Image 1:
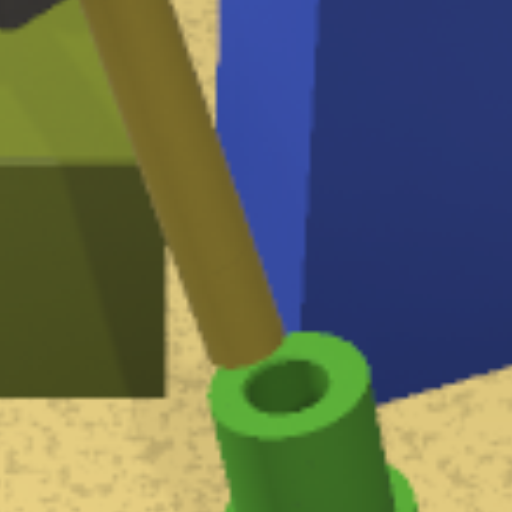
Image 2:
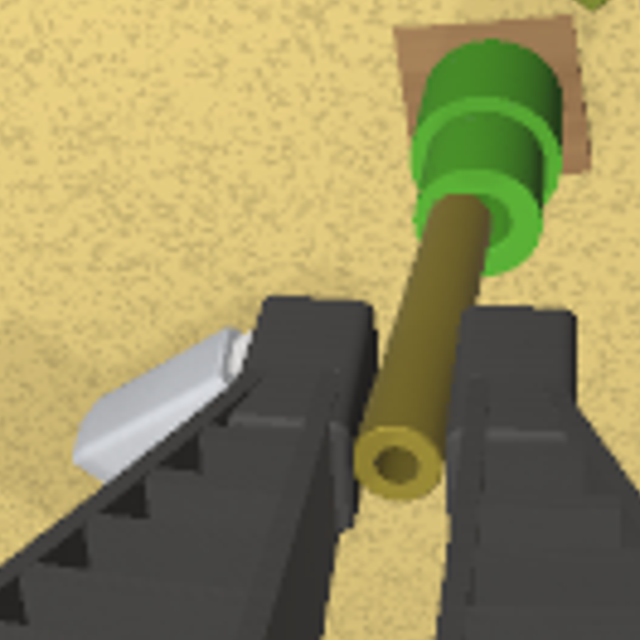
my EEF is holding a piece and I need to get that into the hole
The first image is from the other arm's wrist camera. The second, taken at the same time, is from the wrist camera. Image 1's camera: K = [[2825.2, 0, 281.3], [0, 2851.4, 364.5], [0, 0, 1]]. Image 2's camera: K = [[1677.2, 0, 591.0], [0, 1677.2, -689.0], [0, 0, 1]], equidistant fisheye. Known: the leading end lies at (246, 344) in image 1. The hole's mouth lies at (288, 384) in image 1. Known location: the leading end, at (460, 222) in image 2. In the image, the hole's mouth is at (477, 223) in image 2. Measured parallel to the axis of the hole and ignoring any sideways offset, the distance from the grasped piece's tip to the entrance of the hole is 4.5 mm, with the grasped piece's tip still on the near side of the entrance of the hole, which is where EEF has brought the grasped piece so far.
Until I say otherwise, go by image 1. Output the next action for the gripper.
Tilt the piece's back end 6° right and 6° towards the camera, pivoting on its leading end. Move the piece 2.9 mm right and 1.1 mm towards the camera. Then slide it straight in.
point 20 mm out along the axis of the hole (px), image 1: (248, 204)
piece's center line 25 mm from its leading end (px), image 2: (438, 305)
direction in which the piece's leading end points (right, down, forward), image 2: [0.01, 0.19, 0.98]
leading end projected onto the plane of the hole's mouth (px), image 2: (462, 204)
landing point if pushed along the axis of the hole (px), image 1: (255, 383)

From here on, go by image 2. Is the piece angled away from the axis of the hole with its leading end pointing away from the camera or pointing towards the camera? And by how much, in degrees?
8° away

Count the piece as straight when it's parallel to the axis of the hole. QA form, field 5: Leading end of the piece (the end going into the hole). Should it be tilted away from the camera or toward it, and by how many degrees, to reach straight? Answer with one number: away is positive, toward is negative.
-8°
